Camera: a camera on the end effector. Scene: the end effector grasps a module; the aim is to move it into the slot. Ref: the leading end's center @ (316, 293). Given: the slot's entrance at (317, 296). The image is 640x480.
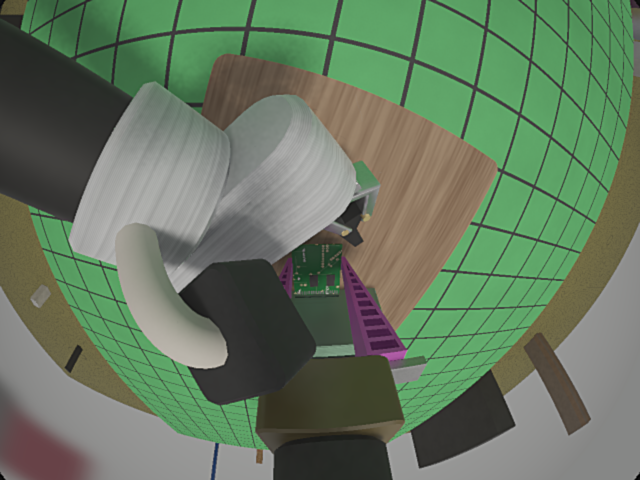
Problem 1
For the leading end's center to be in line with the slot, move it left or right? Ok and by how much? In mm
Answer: 0.0 mm

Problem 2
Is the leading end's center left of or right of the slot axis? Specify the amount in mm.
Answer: 0.0 mm

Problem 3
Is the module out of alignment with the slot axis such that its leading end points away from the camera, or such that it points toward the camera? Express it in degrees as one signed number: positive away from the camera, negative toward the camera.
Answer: 0

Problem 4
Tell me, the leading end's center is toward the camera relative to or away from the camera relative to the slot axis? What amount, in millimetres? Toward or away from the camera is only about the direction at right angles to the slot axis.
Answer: 0.0 mm
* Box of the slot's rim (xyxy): [294, 295, 339, 298]
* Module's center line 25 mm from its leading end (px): (316, 271)
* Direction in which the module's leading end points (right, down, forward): [0.00, 0.85, 0.52]
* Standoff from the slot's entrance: 3.8 mm
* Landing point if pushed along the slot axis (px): (317, 296)
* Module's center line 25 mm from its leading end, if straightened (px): (316, 271)
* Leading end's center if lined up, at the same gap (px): (316, 293)
